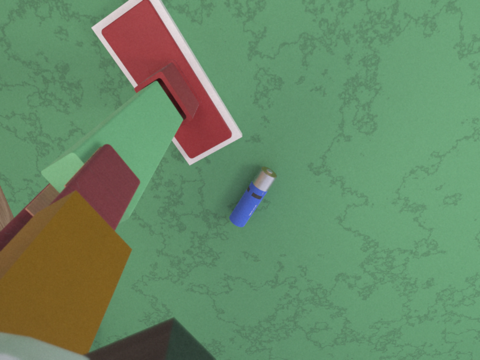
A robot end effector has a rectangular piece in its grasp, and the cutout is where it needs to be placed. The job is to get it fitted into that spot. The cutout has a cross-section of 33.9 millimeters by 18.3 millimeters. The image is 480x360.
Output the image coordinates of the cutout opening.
(163, 104)
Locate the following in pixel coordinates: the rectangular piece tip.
(160, 106)
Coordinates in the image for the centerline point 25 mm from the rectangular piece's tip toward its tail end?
(151, 117)
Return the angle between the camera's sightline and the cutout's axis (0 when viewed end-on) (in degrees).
20
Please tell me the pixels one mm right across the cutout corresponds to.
1.4
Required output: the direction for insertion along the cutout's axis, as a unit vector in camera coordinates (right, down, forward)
[0.01, -0.46, 0.89]
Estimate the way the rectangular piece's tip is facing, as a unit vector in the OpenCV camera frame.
[0.02, -0.47, 0.88]
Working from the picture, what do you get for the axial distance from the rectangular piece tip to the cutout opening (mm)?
9
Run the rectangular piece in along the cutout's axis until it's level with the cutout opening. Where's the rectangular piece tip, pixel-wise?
(163, 103)
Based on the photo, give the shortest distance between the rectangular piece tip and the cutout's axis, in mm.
1
